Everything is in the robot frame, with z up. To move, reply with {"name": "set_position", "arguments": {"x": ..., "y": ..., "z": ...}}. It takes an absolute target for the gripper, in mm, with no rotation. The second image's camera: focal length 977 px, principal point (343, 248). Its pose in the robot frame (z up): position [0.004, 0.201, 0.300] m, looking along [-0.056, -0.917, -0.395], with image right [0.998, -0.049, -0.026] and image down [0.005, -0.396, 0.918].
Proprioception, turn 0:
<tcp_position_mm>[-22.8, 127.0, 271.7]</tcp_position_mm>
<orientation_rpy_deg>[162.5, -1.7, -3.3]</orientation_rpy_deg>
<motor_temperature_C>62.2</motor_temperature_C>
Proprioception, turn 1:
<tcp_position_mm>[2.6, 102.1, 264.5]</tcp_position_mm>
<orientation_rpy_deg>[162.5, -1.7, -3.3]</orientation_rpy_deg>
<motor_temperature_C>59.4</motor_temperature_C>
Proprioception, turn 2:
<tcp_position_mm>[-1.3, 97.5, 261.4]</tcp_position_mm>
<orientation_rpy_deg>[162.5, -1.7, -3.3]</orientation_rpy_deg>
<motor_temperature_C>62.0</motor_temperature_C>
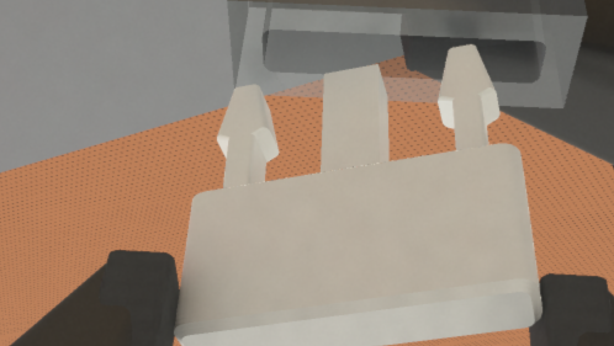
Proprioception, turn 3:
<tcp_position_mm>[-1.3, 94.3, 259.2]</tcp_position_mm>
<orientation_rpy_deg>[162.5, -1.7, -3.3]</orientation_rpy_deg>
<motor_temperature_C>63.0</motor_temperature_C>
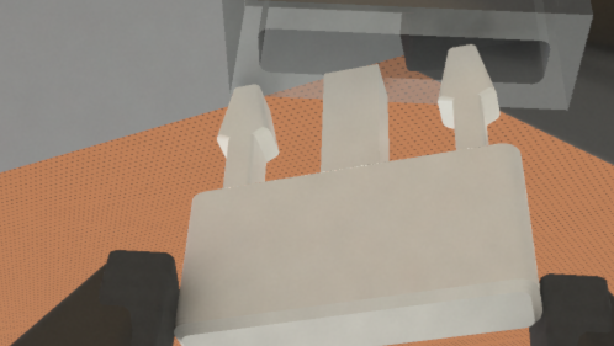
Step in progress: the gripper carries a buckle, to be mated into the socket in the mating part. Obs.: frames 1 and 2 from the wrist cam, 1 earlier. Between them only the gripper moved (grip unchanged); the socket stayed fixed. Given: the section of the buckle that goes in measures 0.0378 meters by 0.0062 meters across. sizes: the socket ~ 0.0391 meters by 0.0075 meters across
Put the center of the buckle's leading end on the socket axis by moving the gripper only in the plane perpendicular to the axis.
{"name": "set_position", "arguments": {"x": 5.1, "y": 98.1, "z": 258.0}}
